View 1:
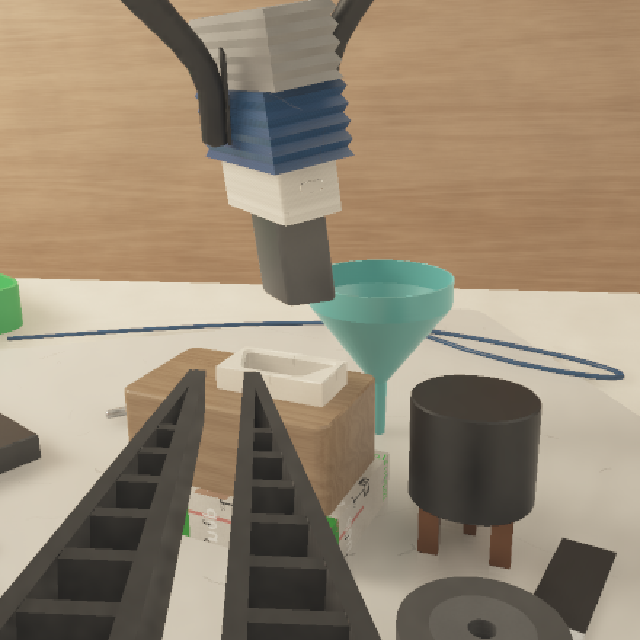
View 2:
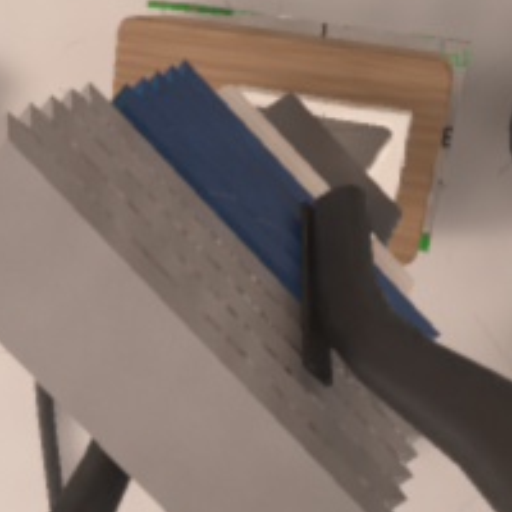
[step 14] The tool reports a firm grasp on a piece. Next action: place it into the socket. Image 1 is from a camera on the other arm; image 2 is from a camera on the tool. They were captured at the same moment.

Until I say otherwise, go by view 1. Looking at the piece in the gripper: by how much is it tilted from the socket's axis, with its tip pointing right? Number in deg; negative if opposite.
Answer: 7
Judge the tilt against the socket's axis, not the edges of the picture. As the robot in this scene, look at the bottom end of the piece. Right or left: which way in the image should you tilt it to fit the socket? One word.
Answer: left
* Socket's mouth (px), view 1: (281, 363)
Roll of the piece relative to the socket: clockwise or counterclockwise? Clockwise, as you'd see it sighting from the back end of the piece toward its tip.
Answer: Clockwise
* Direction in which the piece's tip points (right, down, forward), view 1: [0.16, 0.93, 0.34]
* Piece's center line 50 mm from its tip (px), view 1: (271, 137)
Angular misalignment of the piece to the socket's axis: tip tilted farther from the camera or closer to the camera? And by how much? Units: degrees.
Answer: Farther, 3 degrees
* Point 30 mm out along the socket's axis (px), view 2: (290, 174)
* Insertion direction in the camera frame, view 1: [0.04, 0.95, 0.30]
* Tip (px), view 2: (322, 175)
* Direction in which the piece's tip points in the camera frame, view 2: [0.31, -0.38, 0.87]
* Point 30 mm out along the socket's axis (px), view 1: (278, 276)
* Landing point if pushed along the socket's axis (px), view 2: (337, 155)
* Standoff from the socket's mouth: 24.9 mm
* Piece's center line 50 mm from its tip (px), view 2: (243, 266)
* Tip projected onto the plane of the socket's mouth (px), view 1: (296, 365)
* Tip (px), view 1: (294, 293)
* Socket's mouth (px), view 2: (312, 150)
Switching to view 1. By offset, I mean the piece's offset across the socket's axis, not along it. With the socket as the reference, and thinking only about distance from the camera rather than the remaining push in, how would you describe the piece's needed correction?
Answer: Further from the camera
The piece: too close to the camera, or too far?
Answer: Too close
